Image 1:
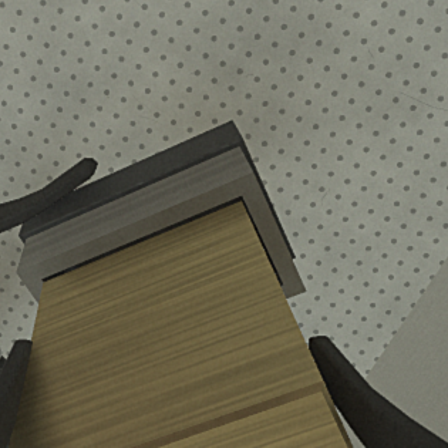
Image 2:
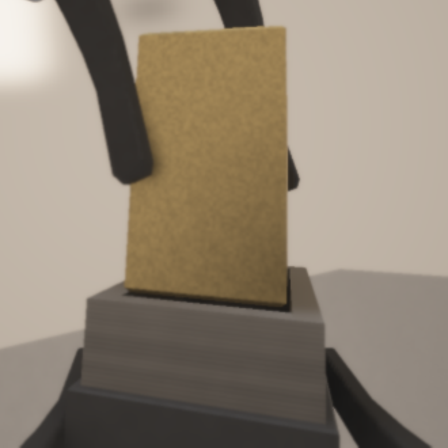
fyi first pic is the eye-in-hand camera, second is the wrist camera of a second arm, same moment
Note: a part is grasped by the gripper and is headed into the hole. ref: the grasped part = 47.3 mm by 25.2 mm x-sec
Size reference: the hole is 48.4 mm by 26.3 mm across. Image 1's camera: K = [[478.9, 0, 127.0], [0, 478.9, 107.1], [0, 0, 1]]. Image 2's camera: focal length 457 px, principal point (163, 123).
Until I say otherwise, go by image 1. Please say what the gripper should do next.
It's lined up and straight, so guide it straight in.
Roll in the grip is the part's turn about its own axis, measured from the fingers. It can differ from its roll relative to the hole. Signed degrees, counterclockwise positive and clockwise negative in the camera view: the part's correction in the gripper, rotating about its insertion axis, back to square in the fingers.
-25°
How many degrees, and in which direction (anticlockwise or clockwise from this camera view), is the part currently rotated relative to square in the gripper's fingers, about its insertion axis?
25°, anticlockwise
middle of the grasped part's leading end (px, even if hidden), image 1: (162, 282)
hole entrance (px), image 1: (163, 282)
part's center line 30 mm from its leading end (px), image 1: (178, 407)
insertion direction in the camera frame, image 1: [-0.01, -0.35, 0.94]
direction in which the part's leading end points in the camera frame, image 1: [-0.02, -0.35, 0.94]
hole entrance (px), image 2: (223, 279)
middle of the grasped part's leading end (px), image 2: (222, 277)
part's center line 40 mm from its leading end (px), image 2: (226, 85)
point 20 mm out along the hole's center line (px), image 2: (225, 179)
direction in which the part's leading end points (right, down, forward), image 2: [-0.05, 0.98, -0.17]
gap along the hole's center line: 0.3 mm
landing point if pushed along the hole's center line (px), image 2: (222, 279)
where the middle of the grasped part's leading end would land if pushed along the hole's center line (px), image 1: (162, 281)
